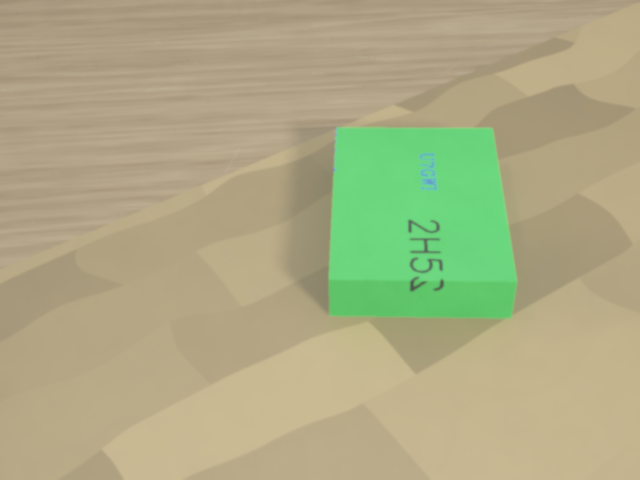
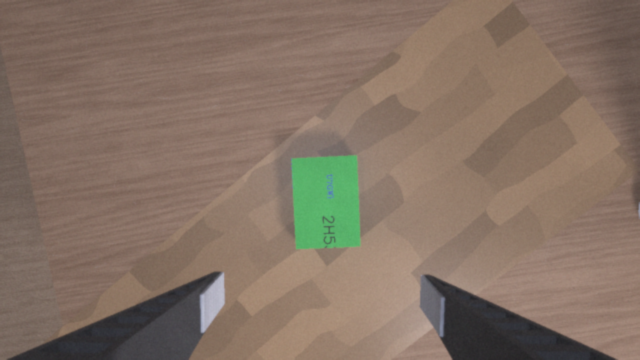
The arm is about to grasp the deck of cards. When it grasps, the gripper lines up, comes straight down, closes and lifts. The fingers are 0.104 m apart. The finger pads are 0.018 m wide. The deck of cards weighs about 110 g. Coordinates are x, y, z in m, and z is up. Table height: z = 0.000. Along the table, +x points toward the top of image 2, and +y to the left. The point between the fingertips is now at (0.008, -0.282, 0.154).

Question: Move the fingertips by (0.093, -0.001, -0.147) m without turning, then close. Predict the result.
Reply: The fingers miss it, and close on air.

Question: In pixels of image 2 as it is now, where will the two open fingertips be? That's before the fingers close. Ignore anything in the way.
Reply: (277, 140) and (370, 141)
